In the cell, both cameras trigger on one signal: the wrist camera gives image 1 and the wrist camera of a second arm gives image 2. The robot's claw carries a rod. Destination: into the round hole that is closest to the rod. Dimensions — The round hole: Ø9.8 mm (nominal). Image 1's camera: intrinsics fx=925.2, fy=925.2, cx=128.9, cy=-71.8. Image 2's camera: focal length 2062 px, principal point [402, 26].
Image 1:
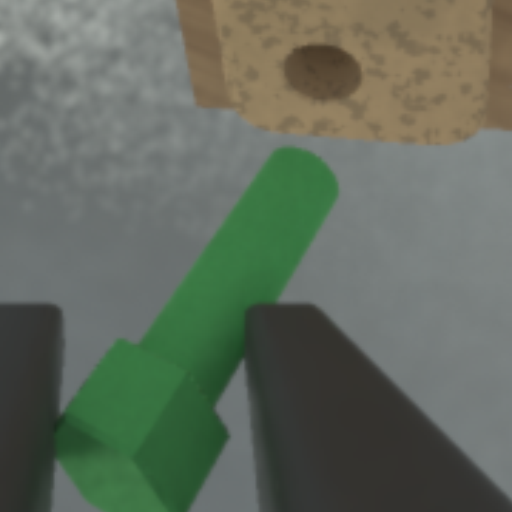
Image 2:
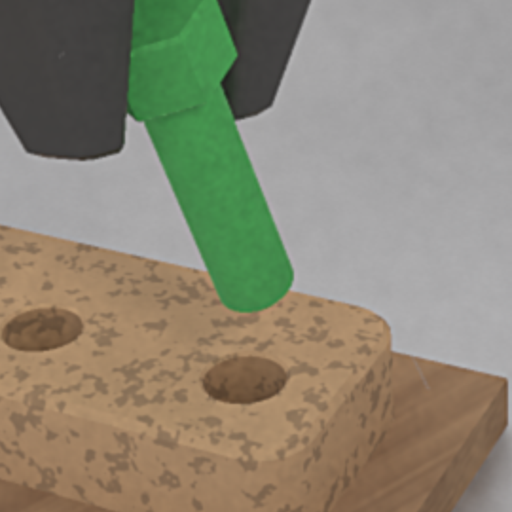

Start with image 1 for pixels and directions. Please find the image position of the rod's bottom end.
[307, 170]

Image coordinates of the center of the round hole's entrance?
[322, 75]

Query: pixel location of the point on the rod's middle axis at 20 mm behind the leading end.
[225, 297]

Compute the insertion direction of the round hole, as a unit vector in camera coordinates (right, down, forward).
[0.27, -0.58, 0.77]

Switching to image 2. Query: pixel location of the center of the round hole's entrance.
[244, 377]

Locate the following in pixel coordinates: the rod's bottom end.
[259, 291]

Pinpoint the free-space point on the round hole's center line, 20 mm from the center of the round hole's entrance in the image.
[234, 228]

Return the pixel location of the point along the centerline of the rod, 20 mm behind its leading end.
[206, 163]

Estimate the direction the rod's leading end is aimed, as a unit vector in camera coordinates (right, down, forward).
[0.24, 0.76, 0.60]

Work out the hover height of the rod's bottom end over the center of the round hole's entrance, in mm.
12.8 mm

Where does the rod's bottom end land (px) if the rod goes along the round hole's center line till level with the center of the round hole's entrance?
[265, 385]

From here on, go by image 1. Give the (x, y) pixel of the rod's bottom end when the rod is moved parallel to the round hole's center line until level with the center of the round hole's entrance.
[319, 91]

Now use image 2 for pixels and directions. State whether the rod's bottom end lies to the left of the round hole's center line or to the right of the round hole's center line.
Right

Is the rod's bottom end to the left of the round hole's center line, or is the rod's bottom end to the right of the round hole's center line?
Right

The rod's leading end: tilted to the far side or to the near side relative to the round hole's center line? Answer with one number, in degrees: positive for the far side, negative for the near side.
11.6

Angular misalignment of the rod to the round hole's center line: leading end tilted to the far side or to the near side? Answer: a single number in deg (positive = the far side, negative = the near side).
11.6

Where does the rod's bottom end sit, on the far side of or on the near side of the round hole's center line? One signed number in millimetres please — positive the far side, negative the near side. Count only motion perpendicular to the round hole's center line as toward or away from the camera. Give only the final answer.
-1.9

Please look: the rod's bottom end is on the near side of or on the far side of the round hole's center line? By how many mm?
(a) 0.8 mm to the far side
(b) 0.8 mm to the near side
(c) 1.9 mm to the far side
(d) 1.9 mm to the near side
d

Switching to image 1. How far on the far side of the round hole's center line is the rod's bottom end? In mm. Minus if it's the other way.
3.0
